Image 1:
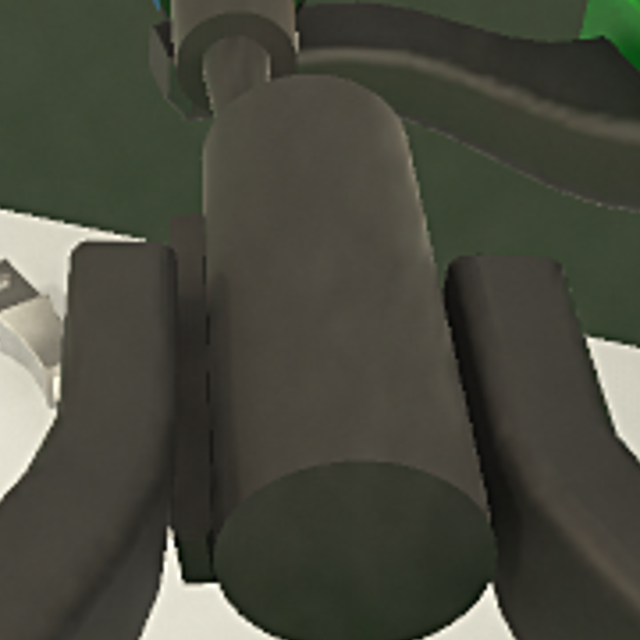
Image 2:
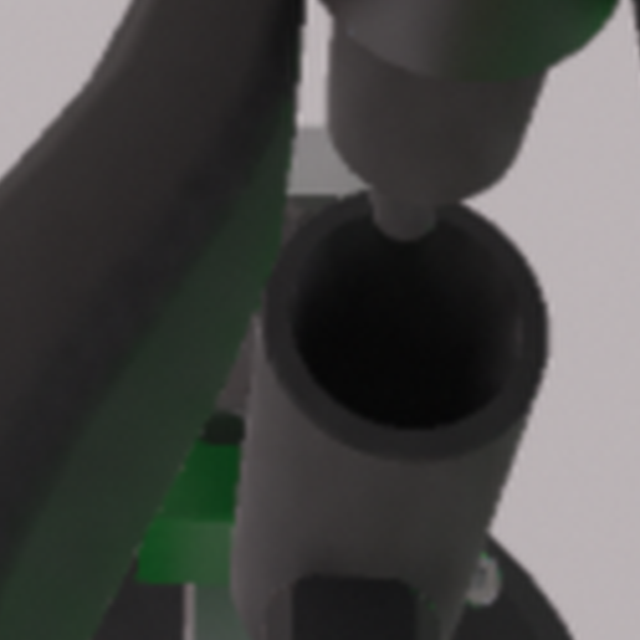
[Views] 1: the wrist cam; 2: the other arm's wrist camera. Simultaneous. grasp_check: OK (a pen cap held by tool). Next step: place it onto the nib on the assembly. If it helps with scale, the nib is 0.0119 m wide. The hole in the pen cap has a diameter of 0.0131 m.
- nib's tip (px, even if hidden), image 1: (240,134)
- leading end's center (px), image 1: (304,159)
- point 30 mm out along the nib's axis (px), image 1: (257,380)
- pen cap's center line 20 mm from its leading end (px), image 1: (323,318)
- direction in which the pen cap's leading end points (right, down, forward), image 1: [0.07, -0.57, 0.82]
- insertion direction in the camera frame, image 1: [0.07, -0.57, 0.82]
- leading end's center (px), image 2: (405,317)
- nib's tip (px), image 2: (404,211)
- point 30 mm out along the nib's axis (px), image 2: (360,418)
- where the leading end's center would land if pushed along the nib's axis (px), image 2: (410,294)
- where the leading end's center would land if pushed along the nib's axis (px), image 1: (301,139)
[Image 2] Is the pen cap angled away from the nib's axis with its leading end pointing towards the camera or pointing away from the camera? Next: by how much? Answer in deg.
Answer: 0.0 degrees
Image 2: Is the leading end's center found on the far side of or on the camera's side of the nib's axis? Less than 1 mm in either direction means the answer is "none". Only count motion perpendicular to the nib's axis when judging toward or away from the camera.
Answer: camera's side
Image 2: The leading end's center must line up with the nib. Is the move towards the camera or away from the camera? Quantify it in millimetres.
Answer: 4.8 mm away
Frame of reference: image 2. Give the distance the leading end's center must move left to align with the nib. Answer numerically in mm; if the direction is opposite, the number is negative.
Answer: 1.3
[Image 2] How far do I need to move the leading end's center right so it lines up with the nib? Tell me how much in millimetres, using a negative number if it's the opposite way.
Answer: -1.3
